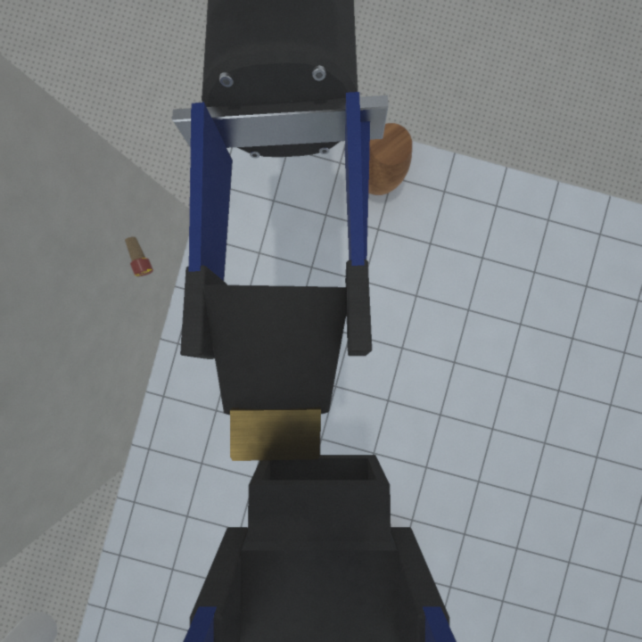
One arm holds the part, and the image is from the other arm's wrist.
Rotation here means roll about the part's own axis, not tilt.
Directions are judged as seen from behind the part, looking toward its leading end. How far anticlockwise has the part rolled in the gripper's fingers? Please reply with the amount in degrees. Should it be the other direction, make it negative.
8

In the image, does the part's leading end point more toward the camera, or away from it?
Away
